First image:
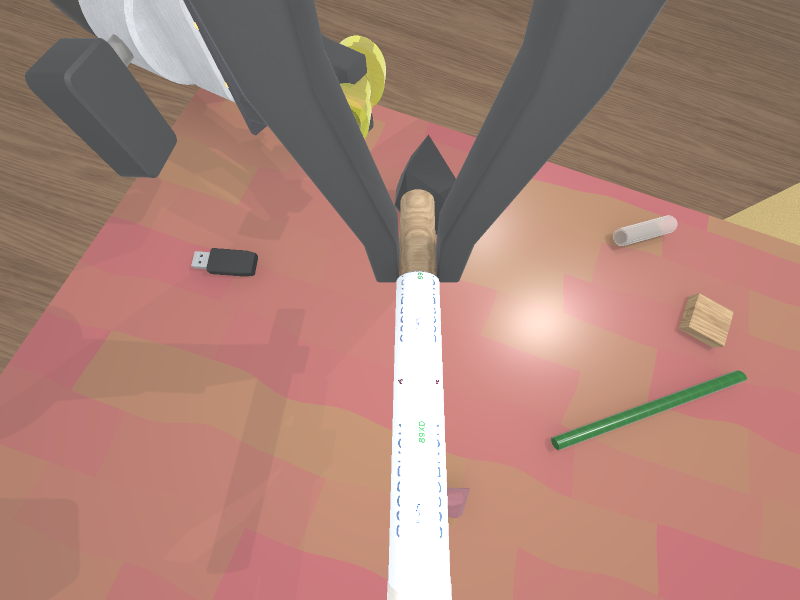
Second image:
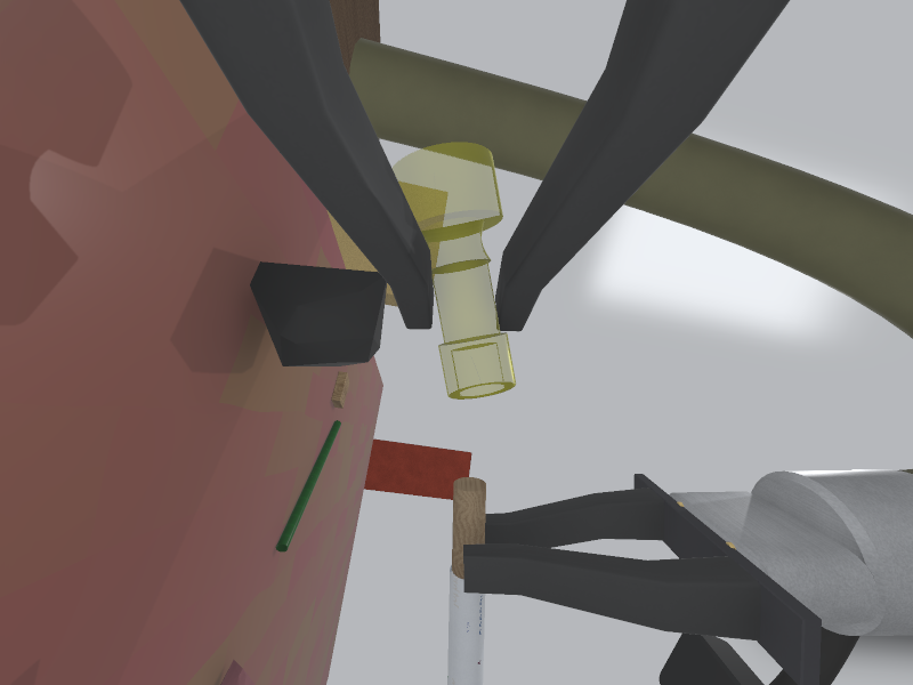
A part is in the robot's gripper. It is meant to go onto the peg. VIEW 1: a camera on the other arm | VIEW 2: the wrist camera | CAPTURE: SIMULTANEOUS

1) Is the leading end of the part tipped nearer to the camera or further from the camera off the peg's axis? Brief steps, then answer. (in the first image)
Leading end at (345, 123)
50 mm back along its center line: (355, 85)
If it were straight, that would be at (353, 66)
The difference has a component of 17.9 px further from the camera
At about 1.78 px/mm, that's 17.9 / 1.78 = 10.1 mm
Its tail end leans asin(10.1 / 50) = 12° that way, so its leading end points nearer to the camera
Answer: nearer

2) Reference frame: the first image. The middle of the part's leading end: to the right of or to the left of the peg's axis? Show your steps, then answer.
Leading end at (345, 123), peg at (417, 201)
Gap along the axis ≈ 50.4 mm
Pushed straight on, it lands at (334, 199)
Its miss has a component of 82.6 px to the left
Scale that way ≈ 2.25 px/mm
Offset = 82.6 / 2.25 = 36.7 mm
Answer: left

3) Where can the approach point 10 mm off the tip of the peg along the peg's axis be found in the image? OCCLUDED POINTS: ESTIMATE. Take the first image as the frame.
(417, 185)

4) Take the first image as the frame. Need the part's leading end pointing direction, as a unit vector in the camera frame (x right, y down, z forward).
[-0.02, 0.80, -0.60]

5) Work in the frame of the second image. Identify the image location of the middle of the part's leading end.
(481, 389)

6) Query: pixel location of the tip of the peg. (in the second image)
(469, 483)

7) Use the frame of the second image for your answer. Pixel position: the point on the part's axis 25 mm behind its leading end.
(468, 319)

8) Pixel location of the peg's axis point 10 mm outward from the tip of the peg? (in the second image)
(470, 462)

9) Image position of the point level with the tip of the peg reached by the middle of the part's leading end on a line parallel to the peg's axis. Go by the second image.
(478, 529)

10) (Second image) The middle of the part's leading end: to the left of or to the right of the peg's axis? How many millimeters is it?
3.8 mm right

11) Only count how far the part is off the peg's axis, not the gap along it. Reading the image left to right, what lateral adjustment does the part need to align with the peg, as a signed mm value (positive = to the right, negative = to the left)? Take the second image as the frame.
-3.8 mm
